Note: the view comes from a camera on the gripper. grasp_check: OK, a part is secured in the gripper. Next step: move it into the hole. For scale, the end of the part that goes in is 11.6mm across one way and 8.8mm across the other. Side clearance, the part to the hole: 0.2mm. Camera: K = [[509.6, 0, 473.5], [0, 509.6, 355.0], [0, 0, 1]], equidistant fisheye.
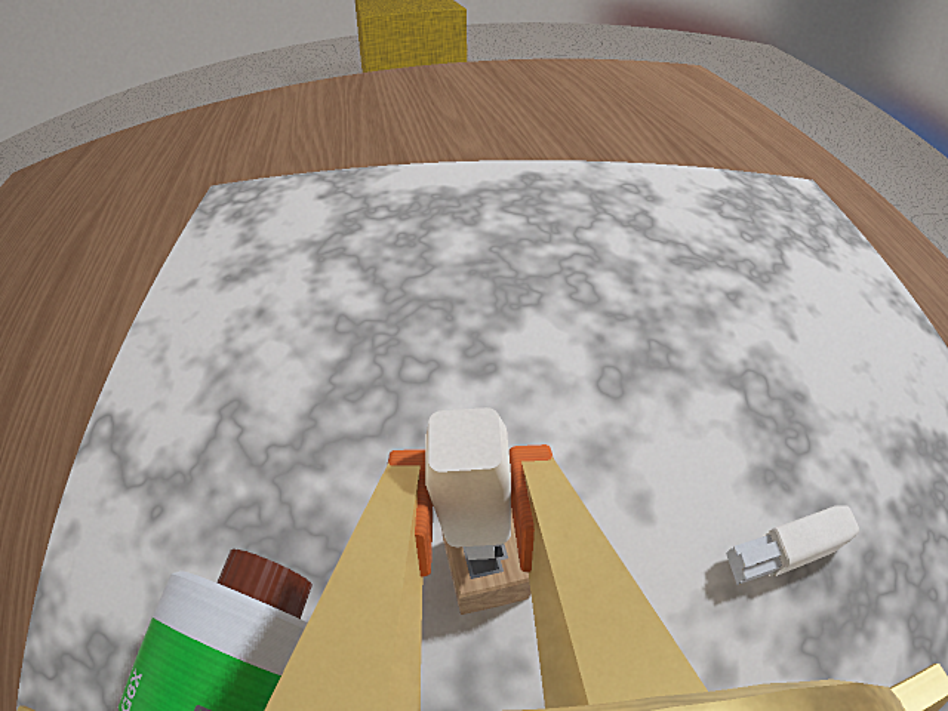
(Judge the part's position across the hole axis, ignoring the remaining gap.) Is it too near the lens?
No
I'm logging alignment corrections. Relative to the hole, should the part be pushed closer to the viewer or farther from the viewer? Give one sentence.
It should be pushed closer to the viewer.
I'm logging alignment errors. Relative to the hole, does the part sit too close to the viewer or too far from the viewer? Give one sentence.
It sits too far from the viewer.
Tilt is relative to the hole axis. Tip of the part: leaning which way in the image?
Right
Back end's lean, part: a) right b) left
b
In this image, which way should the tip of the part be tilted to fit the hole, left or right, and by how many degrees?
Left, 3 degrees
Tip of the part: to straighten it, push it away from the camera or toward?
Toward
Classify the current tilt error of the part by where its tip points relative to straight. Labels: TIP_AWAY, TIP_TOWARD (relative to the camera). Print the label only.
TIP_AWAY
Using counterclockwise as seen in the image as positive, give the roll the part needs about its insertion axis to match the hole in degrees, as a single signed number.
11
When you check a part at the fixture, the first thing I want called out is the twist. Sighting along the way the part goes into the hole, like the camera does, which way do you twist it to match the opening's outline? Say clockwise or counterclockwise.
counterclockwise
